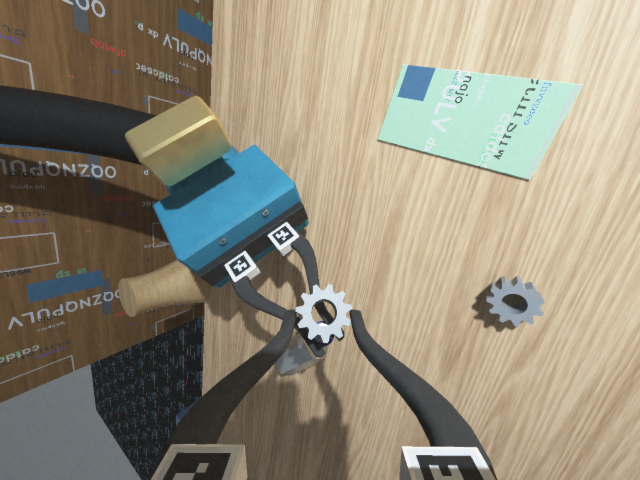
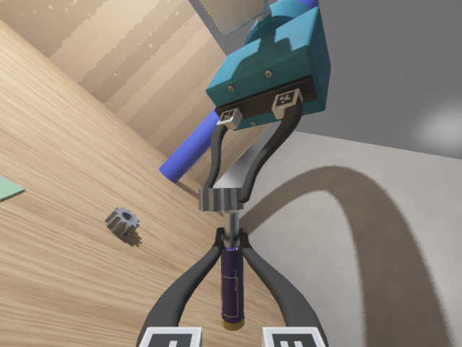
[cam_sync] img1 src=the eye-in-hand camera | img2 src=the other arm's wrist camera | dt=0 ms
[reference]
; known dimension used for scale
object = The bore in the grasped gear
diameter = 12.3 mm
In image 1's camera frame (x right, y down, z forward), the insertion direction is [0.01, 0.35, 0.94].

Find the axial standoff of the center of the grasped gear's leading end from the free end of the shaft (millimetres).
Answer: 3.2 mm
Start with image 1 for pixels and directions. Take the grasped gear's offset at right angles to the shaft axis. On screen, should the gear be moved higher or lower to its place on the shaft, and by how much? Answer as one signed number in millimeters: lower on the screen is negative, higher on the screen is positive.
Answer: -9.6 mm
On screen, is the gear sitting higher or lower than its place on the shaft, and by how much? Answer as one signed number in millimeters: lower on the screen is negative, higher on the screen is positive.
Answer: +9.6 mm
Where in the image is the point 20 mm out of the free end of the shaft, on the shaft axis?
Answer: x=322, y=332
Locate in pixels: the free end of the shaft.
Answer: x=322, y=333
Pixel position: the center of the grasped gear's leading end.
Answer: x=323, y=313
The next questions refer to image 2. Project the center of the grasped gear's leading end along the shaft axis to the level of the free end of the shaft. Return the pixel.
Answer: x=221, y=214
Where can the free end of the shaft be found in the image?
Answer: x=231, y=212
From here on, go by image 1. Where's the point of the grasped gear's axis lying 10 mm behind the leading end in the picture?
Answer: x=323, y=312
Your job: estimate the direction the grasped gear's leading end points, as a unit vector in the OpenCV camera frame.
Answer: [-0.03, 0.32, 0.95]
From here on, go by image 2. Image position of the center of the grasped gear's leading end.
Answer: x=221, y=209
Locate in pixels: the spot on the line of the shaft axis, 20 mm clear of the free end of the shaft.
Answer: x=231, y=181
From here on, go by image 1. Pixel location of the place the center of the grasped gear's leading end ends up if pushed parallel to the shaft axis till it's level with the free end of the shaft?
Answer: x=323, y=314
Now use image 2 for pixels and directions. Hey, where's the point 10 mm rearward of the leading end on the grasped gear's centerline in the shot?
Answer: x=221, y=192
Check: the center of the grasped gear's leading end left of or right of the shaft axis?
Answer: left
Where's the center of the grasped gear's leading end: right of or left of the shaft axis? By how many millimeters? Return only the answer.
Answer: left, 6.4 mm
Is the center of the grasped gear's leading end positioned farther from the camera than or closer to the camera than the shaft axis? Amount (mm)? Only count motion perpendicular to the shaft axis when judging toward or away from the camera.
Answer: closer, 7.2 mm
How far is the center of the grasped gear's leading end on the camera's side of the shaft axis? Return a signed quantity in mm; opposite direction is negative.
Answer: 7.2
